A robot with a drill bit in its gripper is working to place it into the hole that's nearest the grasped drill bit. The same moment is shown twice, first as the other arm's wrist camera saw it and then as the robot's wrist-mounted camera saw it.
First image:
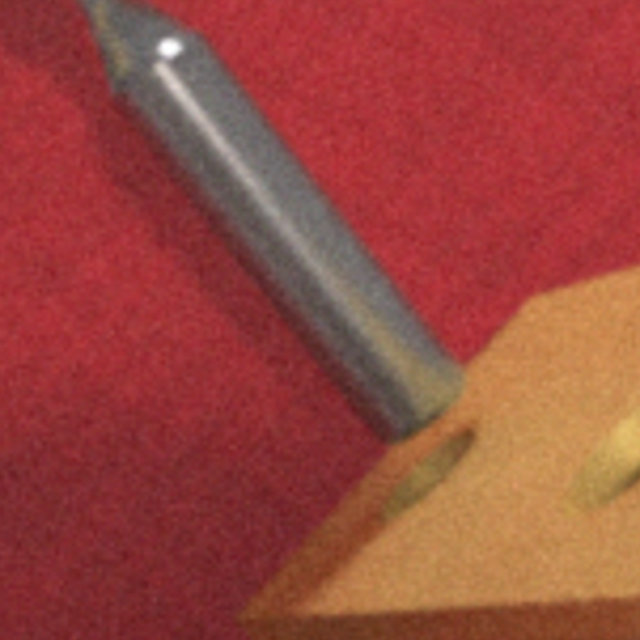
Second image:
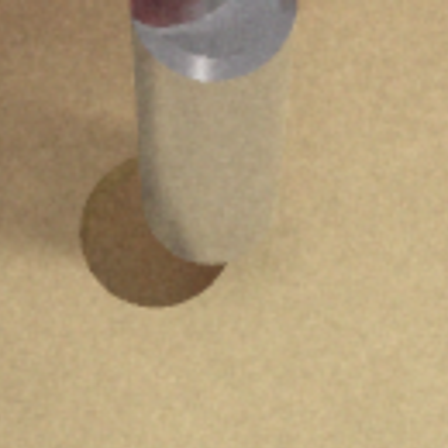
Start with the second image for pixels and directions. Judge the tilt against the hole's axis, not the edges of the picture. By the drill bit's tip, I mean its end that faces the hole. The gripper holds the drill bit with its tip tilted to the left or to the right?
The tip is tilted to the left.
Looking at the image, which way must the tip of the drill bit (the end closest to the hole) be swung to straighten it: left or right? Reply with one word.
right
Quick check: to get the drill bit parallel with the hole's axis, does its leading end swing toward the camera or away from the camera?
Toward
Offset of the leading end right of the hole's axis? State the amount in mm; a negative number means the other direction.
4.0
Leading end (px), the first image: [429, 416]
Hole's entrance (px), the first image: [427, 475]
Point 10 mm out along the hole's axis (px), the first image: [341, 385]
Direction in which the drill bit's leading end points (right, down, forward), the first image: [0.58, 0.78, 0.23]
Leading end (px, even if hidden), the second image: [210, 200]
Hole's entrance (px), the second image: [157, 230]
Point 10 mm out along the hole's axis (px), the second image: [140, 183]
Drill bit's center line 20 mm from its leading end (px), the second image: [212, 95]
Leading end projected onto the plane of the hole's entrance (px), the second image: [214, 214]
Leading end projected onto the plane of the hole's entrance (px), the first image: [454, 442]
